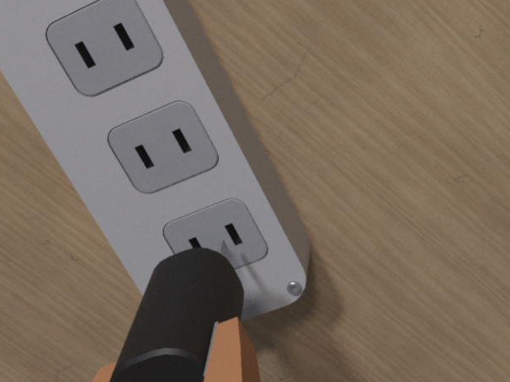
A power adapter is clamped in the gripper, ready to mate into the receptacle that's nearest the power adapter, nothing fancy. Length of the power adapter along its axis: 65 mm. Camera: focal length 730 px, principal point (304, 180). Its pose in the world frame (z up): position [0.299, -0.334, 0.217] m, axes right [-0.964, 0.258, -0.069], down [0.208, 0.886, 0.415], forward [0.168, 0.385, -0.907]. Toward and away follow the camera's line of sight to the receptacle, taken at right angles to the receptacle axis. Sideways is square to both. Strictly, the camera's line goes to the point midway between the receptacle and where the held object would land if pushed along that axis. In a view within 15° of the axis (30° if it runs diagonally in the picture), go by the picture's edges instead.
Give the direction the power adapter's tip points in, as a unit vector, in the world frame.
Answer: [0.07, 0.01, -1.00]
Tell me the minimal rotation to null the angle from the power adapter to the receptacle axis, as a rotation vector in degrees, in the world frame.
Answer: [-1, 4, 0]
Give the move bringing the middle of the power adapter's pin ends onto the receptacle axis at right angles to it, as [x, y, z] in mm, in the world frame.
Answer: [-1.1, 0.1, 0.0]
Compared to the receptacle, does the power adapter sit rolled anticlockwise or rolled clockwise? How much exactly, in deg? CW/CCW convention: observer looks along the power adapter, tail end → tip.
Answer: clockwise, 1°
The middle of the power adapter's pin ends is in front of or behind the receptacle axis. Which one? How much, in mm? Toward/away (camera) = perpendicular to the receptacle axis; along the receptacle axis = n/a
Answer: behind, 0.5 mm
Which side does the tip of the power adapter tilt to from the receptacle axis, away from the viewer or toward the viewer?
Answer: away
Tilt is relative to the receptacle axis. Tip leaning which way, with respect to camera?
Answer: Away from the camera.
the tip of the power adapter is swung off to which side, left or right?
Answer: left
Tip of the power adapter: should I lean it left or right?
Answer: Right.
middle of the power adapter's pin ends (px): (206, 255)
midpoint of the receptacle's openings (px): (215, 241)
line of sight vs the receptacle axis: 31°
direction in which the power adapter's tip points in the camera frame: [0.01, -0.39, 0.92]
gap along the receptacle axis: 8.5 mm
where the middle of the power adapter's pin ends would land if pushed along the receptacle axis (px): (212, 241)
